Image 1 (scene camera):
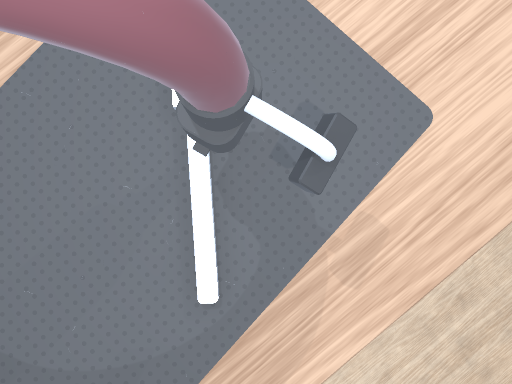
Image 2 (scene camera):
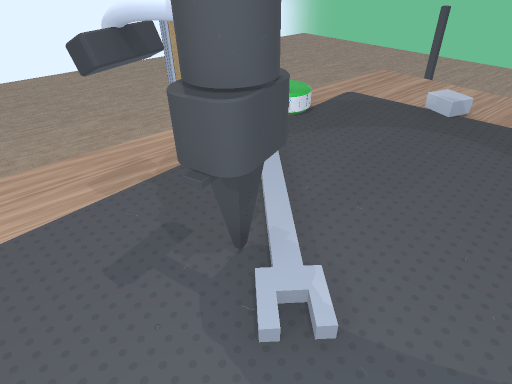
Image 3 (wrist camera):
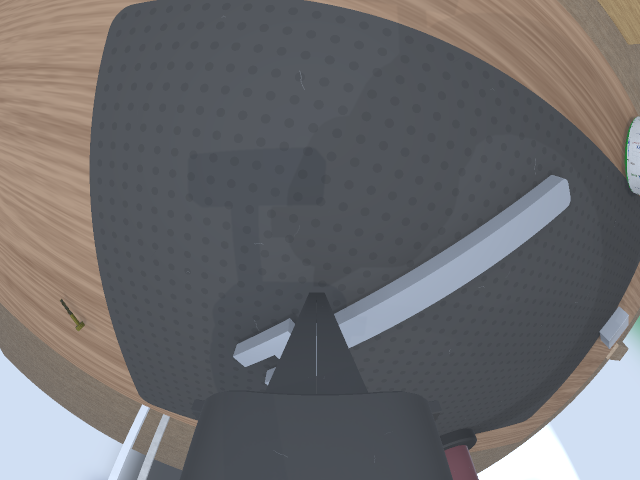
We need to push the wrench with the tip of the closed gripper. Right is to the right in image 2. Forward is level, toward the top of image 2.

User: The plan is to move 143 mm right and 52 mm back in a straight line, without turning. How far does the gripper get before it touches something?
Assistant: About 21 mm
